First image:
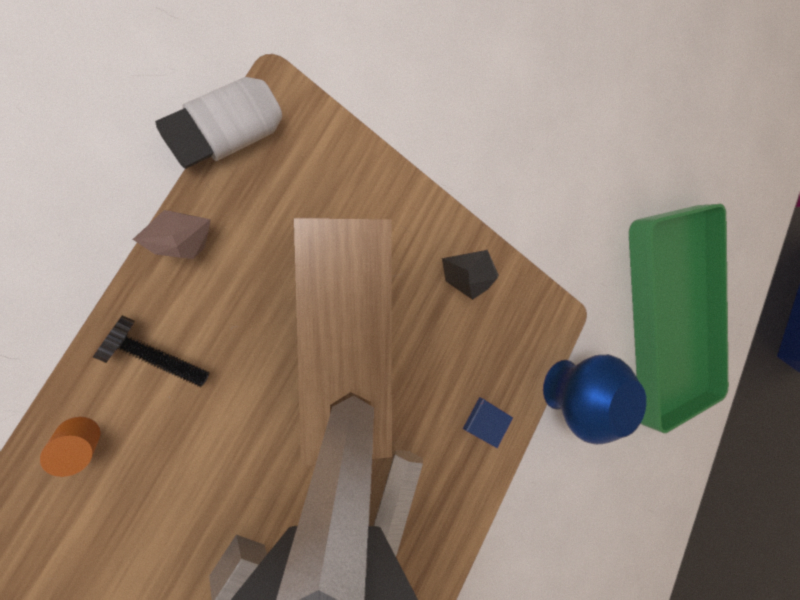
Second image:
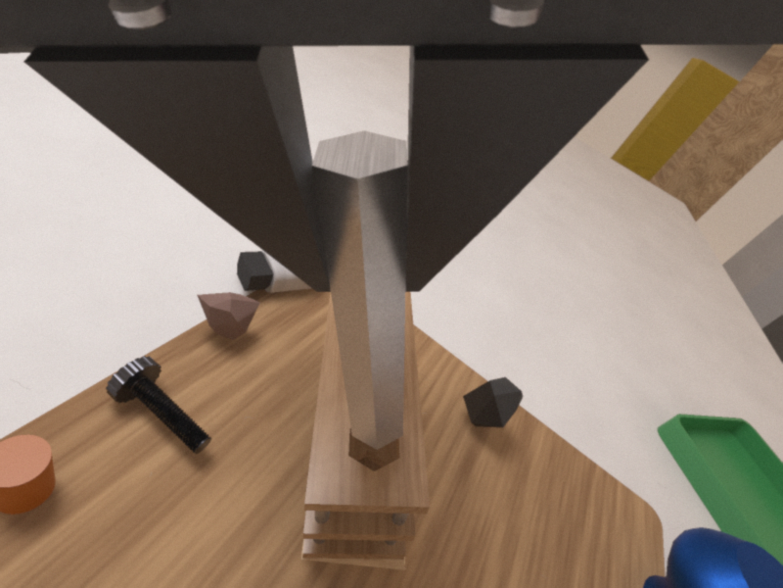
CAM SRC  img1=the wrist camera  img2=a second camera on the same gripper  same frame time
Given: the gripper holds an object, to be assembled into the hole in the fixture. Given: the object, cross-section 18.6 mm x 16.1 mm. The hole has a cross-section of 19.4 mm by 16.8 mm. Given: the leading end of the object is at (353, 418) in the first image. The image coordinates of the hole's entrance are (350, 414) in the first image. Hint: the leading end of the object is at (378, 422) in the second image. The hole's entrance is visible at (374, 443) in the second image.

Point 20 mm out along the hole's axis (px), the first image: (355, 435)
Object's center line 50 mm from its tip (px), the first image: (340, 495)
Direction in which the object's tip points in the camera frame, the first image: [-0.05, -0.14, 0.99]
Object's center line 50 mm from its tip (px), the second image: (371, 316)
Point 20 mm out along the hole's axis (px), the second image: (382, 409)
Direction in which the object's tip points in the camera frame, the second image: [0.00, 0.73, 0.68]
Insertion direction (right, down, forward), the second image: [-0.16, 0.74, 0.65]
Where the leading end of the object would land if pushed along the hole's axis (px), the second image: (374, 437)
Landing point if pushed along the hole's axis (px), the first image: (350, 409)
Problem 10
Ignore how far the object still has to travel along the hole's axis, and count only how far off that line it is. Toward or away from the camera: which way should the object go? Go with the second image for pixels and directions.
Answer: Toward the camera
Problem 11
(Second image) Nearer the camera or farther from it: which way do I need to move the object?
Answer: Nearer the camera.
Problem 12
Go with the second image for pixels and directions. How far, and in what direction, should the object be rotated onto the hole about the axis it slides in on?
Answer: 2 degrees counterclockwise
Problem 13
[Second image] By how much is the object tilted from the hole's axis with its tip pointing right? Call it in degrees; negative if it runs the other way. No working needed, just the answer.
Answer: 9
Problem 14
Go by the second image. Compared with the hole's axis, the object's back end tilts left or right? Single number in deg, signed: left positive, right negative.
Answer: 9
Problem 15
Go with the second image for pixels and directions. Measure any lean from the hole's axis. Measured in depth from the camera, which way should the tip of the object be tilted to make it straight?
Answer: Toward the camera
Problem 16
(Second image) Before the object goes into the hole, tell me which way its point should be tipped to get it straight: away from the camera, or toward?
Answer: Toward
